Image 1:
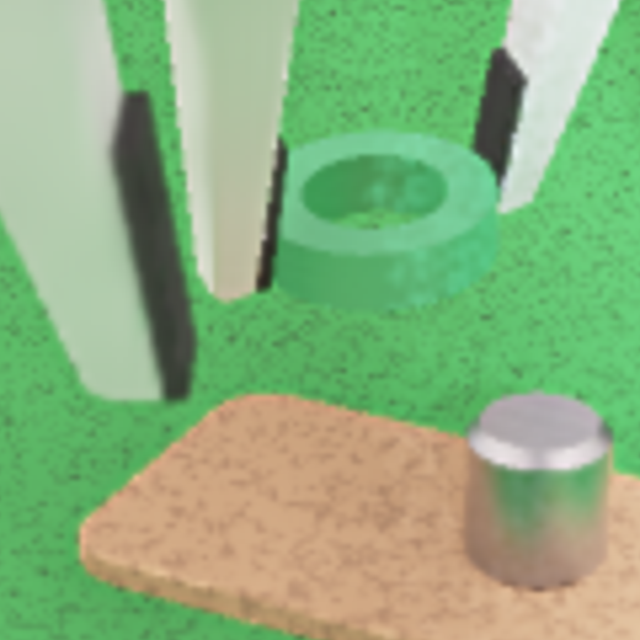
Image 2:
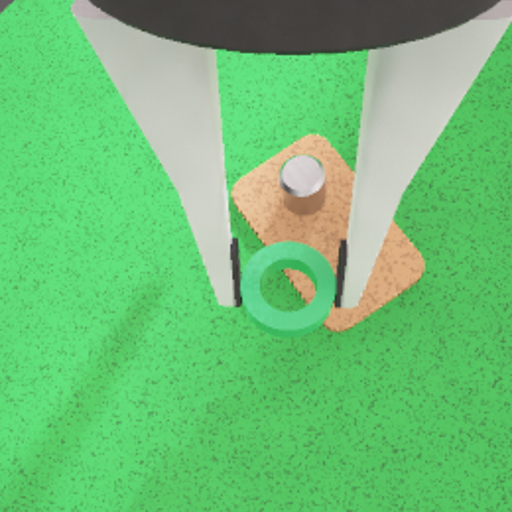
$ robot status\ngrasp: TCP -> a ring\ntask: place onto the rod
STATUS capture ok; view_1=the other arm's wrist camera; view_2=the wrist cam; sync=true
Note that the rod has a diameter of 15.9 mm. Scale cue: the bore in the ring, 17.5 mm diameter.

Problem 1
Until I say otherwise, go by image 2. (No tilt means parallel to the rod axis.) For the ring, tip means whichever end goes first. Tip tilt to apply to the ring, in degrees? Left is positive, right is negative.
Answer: -6°
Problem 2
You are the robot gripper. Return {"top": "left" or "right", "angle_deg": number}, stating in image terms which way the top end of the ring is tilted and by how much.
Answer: {"top": "right", "angle_deg": 6}
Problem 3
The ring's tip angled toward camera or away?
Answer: toward
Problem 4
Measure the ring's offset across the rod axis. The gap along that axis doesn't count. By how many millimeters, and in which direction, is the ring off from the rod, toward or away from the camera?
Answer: 41.9 mm toward the camera
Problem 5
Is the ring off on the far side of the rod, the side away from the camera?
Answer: No
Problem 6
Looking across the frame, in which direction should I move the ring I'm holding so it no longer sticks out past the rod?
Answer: To the right.
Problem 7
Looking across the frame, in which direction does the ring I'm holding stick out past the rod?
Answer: To the left.
